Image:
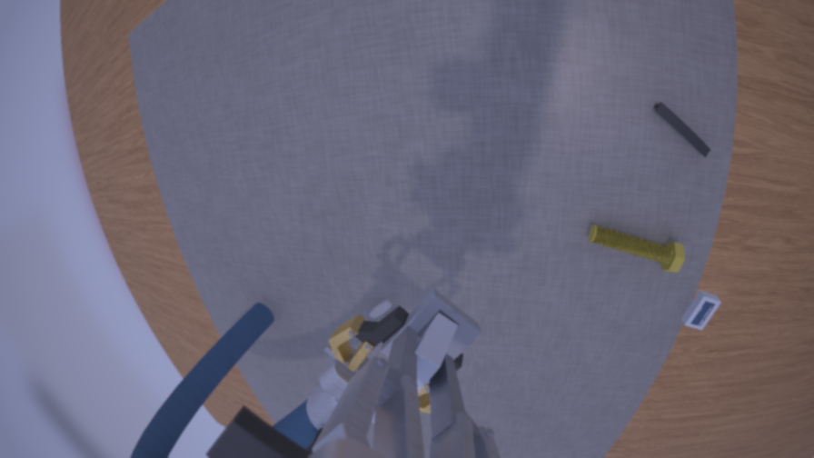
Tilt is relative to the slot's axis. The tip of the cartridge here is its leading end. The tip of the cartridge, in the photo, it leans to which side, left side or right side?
right

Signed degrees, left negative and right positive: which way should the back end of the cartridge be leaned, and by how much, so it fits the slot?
+16.3°

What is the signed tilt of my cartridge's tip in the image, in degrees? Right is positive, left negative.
16.3°

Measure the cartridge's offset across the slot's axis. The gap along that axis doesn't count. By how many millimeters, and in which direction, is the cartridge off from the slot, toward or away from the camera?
2.3 mm toward the camera

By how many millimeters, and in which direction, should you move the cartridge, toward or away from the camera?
2.3 mm away from the camera

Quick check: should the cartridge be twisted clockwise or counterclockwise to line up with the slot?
clockwise

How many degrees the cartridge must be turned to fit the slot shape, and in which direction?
10.1° clockwise

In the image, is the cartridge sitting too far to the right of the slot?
Yes

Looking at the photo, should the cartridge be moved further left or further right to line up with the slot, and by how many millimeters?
Further left, 2.2 mm

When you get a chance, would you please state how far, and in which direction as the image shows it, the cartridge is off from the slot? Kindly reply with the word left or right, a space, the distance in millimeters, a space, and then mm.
right 2.2 mm

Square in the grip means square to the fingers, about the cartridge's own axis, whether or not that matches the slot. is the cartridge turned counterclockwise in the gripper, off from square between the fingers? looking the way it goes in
yes

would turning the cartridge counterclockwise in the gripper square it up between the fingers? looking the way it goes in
no

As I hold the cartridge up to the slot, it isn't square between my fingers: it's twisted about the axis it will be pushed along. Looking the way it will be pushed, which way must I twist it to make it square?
Clockwise

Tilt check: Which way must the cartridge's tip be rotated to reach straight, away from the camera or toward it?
The tip must be rotated 2.1° away from the camera.

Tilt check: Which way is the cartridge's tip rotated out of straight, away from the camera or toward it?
The tip is rotated 2.1° toward the camera.

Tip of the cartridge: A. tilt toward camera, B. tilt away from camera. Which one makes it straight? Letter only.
B
